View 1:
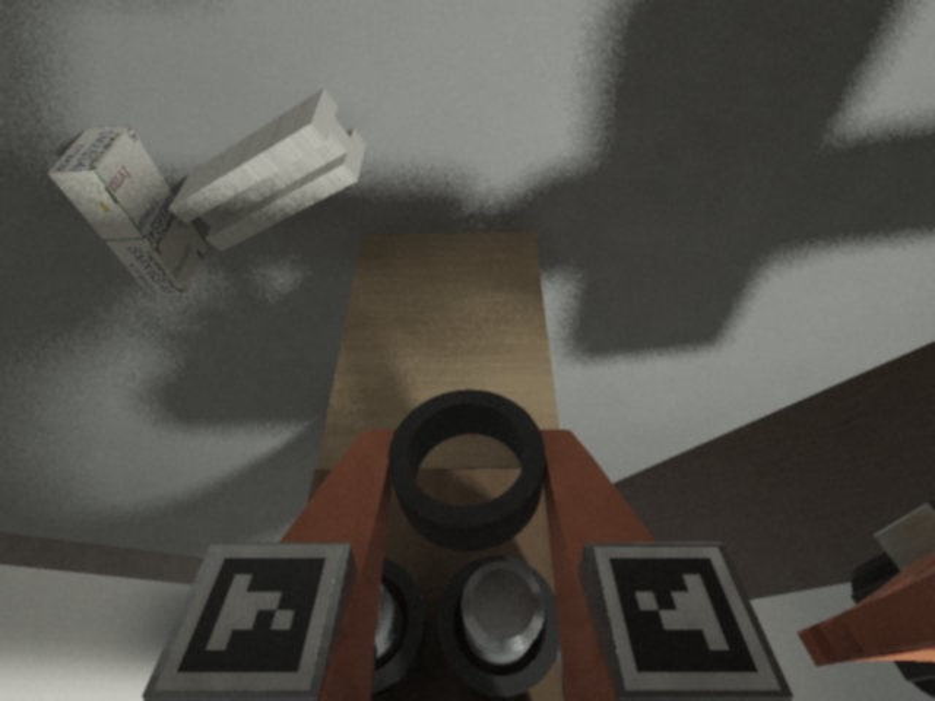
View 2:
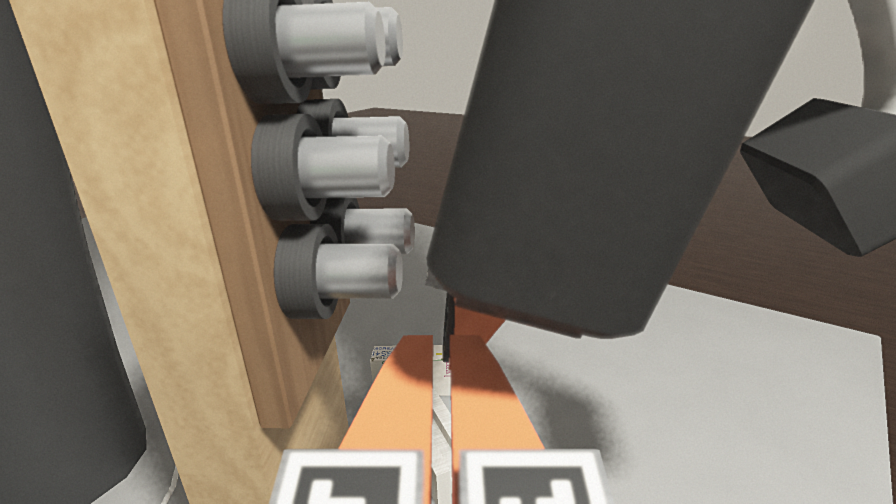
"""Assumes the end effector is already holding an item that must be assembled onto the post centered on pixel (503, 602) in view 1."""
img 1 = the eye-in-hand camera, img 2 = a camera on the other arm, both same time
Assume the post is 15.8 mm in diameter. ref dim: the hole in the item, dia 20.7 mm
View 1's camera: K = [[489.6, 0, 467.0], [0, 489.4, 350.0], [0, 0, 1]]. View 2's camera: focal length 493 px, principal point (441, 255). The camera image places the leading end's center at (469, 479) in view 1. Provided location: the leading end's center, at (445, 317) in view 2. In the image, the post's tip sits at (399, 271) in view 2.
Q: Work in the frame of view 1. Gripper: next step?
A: Tilt the item's rear end 3° to the right and 7° toward the bottom of the picture, pivoting on its leading end. Move the item 6.1 mm to the right and 19.2 mm toward the bottom of the picture. Then slide it straight on.
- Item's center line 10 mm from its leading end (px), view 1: (466, 451)
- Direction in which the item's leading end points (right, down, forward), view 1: [0.07, 0.69, 0.72]
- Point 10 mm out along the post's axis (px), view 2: (434, 271)
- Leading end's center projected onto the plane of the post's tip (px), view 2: (406, 316)
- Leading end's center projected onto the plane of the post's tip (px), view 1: (470, 502)
